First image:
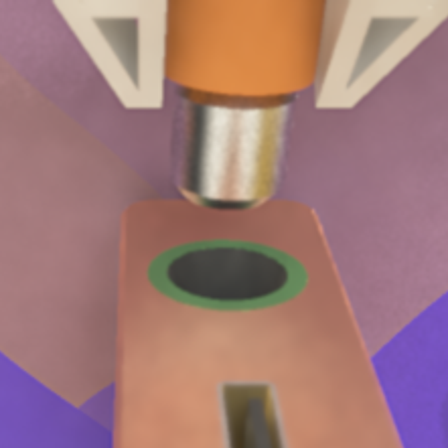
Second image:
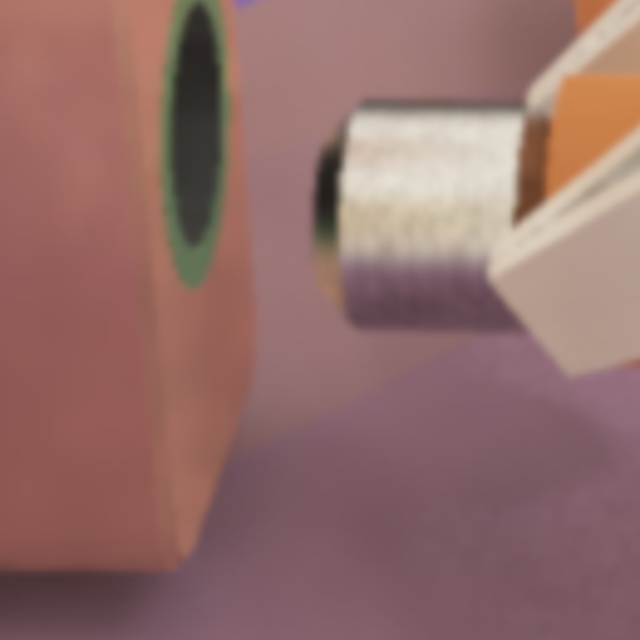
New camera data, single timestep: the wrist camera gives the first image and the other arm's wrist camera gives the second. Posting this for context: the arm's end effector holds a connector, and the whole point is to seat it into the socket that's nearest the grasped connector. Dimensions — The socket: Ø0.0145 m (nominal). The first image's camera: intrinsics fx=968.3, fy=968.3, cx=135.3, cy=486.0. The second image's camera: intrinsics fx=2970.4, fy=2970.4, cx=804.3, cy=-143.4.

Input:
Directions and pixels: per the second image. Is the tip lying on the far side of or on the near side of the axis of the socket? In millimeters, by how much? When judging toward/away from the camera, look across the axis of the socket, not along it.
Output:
3 mm to the far side
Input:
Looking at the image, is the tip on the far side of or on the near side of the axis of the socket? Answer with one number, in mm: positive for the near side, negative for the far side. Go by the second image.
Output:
-3
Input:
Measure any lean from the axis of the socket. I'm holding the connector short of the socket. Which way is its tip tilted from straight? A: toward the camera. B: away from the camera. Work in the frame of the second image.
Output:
B
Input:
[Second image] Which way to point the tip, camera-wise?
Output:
Toward the camera.
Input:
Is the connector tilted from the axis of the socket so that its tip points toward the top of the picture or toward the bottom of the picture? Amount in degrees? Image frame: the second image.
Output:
1° up
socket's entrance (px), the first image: x=227, y=273
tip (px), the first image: x=224, y=194
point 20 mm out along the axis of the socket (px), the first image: x=238, y=100
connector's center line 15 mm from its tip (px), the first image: x=238, y=61
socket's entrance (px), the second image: x=196, y=124
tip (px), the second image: x=329, y=213
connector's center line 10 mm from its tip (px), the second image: x=496, y=216
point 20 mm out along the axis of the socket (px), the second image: x=537, y=125
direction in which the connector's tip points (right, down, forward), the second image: [-1.00, -0.01, 0.05]
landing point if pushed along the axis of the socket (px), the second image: x=204, y=212
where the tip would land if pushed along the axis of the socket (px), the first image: x=221, y=252
